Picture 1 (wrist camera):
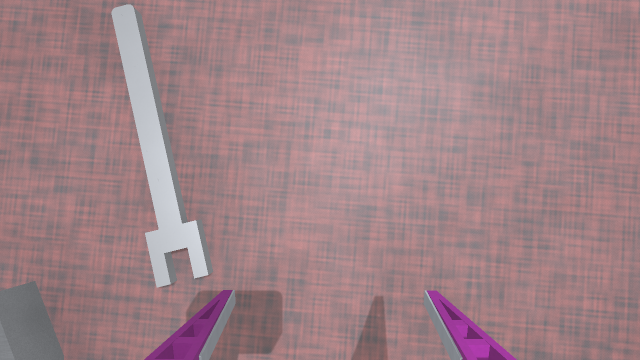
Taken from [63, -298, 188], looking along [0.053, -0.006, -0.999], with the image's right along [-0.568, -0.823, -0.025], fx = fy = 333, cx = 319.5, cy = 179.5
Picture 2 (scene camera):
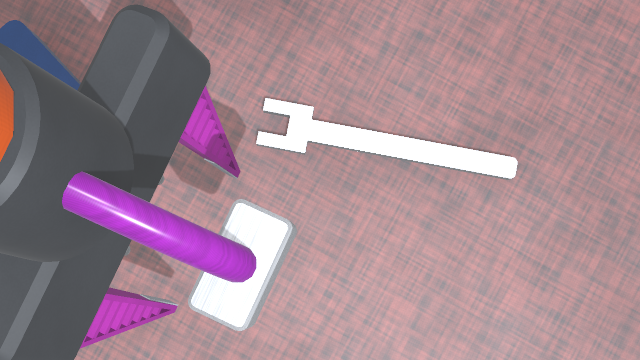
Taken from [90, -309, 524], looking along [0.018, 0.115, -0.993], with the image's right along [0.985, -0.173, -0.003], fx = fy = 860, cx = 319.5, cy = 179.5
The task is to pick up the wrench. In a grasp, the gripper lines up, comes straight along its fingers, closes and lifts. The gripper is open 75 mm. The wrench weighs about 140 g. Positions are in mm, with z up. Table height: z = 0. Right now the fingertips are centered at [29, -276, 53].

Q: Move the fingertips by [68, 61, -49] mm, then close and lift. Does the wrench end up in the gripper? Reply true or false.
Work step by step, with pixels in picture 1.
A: Open fingertips: [100, 229] and [234, 229]
Their height above the table: 5 mm
Way in: clear.
The fingers overlap it by 4 mm from their tips.
Width at the pads: 29 mm
Once gripped, the pads press on it about 5° from head-on.
Weight: about 140 g
Center of mass: [157, 154]
The pads can hold that.
Answer: true
